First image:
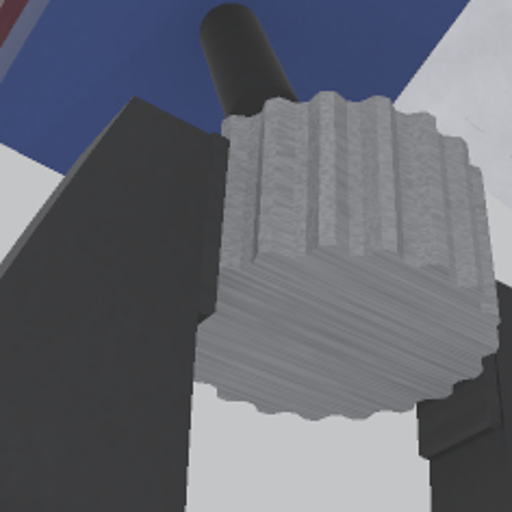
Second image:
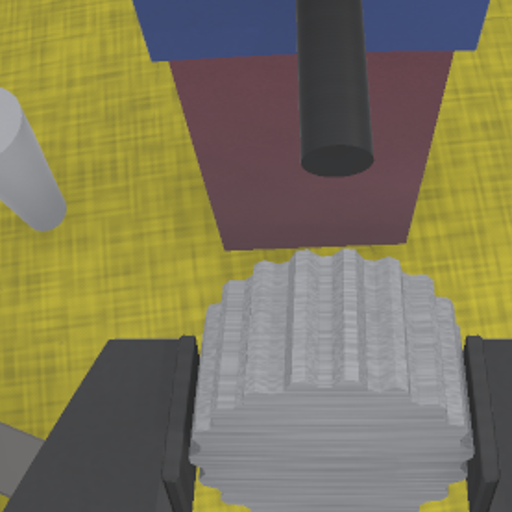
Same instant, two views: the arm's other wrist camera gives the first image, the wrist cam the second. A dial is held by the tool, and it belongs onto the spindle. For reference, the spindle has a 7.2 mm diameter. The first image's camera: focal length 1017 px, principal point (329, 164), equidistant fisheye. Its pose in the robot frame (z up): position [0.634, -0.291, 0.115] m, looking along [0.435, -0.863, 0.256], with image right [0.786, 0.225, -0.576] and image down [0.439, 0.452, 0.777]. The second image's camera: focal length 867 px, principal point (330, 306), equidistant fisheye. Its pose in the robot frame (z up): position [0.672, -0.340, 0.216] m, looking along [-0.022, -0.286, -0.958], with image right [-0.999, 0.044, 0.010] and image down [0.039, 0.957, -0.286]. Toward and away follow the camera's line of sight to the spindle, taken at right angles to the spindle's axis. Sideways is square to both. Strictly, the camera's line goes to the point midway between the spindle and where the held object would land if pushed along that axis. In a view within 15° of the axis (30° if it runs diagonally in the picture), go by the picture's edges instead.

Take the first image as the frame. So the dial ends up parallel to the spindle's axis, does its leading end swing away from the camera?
yes
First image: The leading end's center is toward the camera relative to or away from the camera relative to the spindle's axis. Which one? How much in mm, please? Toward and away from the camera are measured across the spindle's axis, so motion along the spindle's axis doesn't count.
0.0 mm
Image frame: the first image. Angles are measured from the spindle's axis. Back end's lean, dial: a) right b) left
b
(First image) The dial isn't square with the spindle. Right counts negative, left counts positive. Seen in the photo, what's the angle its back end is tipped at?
19°
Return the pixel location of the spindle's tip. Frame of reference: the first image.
(266, 121)
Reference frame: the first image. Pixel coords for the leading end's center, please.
(331, 198)
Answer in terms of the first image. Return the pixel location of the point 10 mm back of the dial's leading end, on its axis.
(332, 303)
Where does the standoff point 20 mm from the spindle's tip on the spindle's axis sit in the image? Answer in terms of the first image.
(310, 228)
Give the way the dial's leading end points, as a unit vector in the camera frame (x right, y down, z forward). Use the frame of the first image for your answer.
[0.00, -0.75, 0.66]
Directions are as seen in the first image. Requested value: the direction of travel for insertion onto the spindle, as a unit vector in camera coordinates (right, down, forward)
[-0.23, -0.45, 0.86]
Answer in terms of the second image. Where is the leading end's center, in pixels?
(331, 339)
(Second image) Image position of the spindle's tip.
(337, 161)
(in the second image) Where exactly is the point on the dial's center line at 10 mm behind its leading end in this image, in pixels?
(331, 428)
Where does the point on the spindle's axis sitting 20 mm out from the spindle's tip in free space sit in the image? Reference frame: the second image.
(347, 361)
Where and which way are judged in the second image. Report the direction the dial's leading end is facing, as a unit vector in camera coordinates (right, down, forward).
[0.00, -0.75, 0.66]
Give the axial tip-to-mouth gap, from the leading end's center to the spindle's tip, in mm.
17.4 mm
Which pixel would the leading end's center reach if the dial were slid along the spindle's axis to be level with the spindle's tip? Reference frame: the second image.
(323, 171)
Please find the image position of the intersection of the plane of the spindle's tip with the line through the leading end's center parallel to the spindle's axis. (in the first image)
(290, 110)
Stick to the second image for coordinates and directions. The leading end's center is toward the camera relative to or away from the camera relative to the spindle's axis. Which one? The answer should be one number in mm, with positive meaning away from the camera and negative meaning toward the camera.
2.0
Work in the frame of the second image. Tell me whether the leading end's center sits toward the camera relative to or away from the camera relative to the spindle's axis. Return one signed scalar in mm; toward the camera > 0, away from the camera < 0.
-2.0
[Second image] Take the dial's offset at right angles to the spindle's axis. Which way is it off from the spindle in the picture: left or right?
Left
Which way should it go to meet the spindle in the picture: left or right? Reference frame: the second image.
Right
